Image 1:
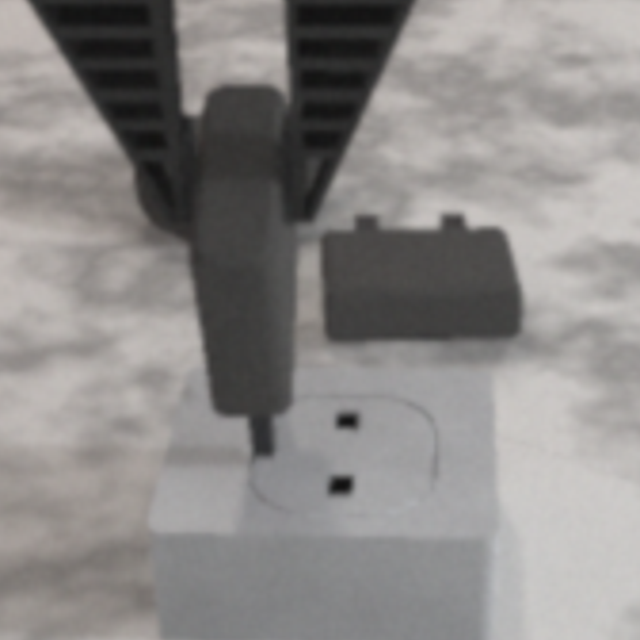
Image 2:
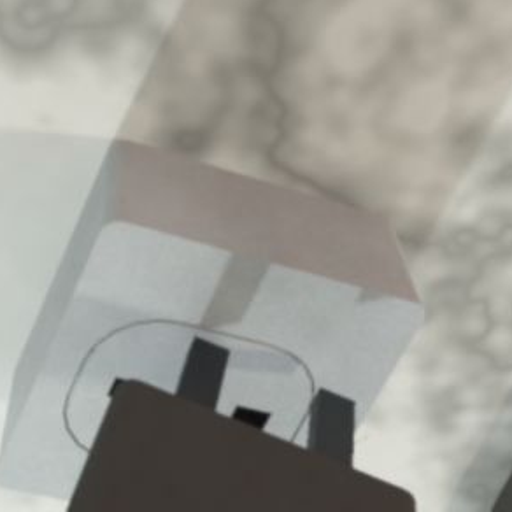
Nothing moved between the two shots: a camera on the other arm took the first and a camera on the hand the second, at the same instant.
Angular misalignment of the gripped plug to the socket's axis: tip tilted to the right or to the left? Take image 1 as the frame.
right
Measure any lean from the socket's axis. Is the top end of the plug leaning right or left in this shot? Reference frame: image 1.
Left.
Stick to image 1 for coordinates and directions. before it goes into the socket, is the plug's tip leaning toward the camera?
no
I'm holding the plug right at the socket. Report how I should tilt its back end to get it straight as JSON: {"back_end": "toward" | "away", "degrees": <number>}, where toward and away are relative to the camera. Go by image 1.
{"back_end": "away", "degrees": 15}
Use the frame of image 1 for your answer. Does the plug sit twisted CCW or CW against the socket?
It sits twisted 2° CCW.
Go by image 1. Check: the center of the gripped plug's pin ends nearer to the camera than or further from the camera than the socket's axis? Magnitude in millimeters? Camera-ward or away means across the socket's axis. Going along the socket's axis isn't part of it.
further, 9.4 mm
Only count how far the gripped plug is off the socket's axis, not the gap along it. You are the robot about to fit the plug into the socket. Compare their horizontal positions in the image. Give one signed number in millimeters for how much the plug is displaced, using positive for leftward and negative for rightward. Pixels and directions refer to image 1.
+13.8 mm
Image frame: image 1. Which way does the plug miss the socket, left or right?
left
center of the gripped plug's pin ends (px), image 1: (266, 403)
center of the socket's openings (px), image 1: (344, 451)
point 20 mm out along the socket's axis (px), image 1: (342, 353)
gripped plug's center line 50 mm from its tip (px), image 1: (239, 180)
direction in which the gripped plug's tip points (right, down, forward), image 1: [0.01, 0.63, 0.77]
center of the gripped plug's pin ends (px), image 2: (271, 375)
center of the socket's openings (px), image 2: (190, 404)
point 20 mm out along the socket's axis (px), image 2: (195, 510)
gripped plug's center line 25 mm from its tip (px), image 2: (250, 498)
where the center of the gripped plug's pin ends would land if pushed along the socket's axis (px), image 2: (267, 353)
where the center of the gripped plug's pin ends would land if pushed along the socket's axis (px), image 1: (267, 427)
